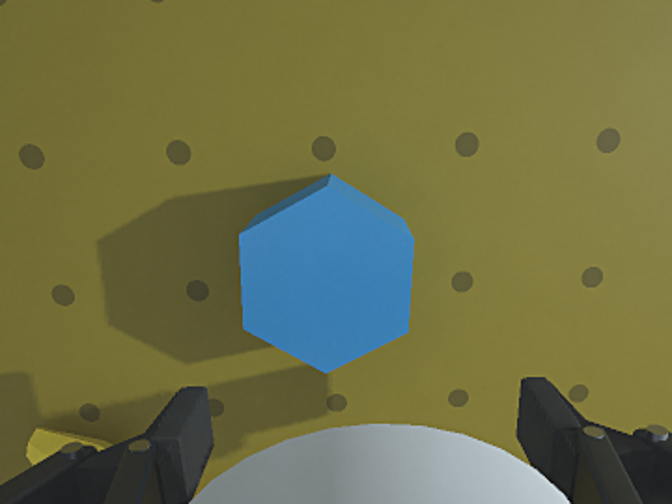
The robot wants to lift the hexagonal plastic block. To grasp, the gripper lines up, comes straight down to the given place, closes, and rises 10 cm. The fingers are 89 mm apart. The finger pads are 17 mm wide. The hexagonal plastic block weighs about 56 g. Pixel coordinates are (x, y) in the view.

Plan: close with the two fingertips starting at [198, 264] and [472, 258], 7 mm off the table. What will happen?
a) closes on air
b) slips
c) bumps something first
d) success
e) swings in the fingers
d
